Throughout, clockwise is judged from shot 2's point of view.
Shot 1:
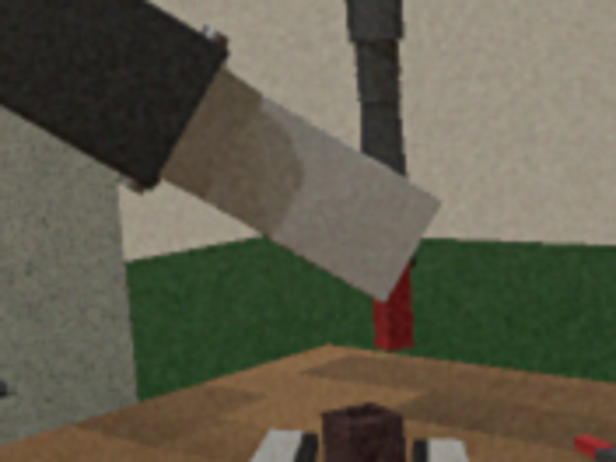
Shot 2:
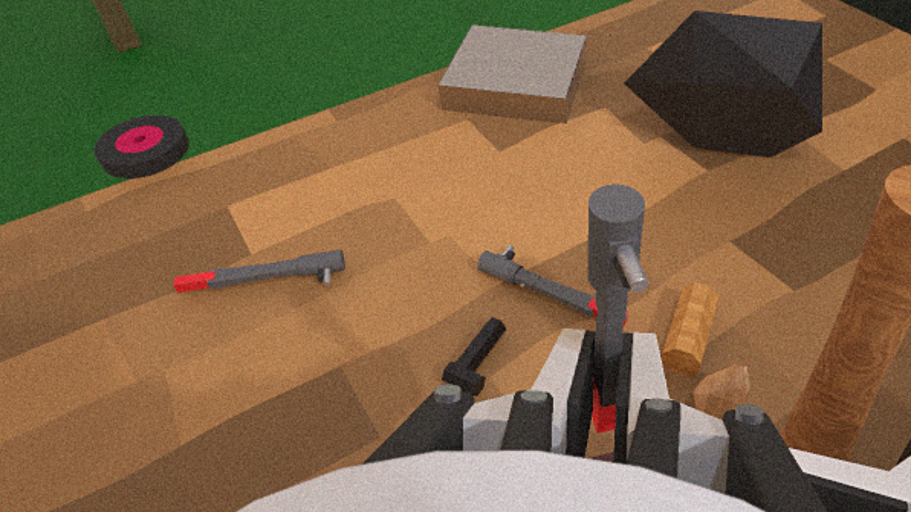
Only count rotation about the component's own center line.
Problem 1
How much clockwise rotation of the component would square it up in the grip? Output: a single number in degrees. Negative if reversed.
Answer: 21.2

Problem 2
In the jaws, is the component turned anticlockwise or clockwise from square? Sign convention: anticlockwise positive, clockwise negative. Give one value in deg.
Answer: 21.2
